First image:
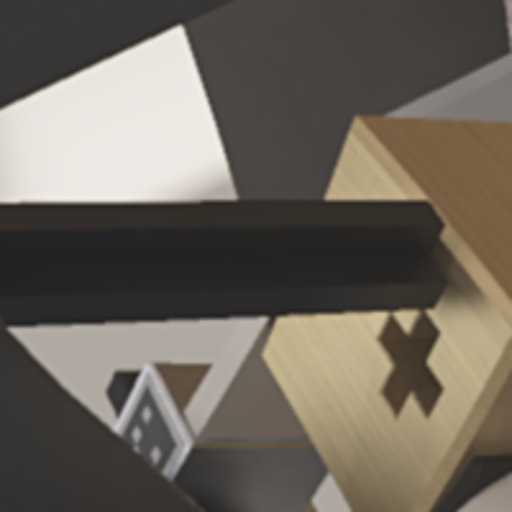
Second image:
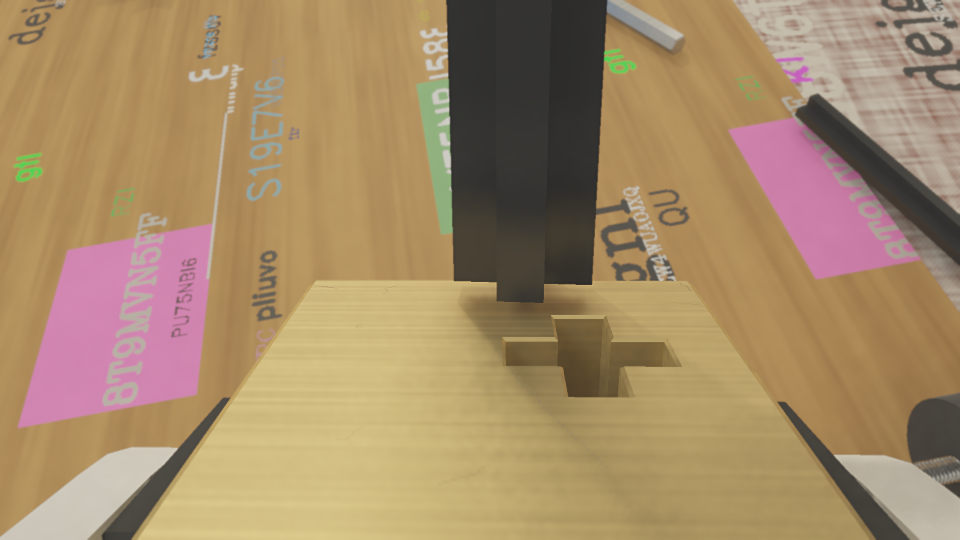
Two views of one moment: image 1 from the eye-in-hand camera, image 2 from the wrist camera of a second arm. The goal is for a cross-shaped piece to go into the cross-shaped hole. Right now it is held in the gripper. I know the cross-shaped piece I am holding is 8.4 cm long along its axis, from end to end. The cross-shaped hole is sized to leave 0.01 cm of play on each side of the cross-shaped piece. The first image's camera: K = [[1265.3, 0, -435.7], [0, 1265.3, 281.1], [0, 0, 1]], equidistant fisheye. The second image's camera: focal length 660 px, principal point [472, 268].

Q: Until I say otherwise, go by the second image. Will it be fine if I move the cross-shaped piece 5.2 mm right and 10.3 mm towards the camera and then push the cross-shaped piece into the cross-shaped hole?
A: No. Roll the cross-shaped piece 4° counterclockwise, as seen from its back end. Then make that move, and push it straight in.
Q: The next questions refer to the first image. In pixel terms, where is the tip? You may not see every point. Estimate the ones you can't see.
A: [415, 256]
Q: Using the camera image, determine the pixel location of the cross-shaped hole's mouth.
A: [408, 363]
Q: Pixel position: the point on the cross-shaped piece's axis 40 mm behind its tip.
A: [73, 264]
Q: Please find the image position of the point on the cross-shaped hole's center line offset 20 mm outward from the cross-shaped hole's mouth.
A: [256, 374]
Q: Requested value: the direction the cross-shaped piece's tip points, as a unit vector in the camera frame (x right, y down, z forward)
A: [1.00, -0.02, 0.01]
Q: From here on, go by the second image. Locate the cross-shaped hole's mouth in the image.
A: [587, 351]
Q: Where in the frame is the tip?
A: [523, 275]
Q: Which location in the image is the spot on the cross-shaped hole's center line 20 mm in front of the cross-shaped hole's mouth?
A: [603, 60]
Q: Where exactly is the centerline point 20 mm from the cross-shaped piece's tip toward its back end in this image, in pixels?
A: [526, 29]
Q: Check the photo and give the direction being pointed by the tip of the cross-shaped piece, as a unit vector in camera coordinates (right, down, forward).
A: [0.01, 0.93, 0.36]
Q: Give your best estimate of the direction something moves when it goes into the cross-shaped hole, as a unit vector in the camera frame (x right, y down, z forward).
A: [0.01, 0.93, 0.36]
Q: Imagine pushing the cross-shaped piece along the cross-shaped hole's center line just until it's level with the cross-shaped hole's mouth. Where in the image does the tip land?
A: [522, 292]
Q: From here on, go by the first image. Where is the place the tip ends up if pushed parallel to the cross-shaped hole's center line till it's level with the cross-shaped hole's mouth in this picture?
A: [427, 256]
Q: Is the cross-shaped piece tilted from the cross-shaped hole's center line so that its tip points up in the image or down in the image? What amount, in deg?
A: 0°
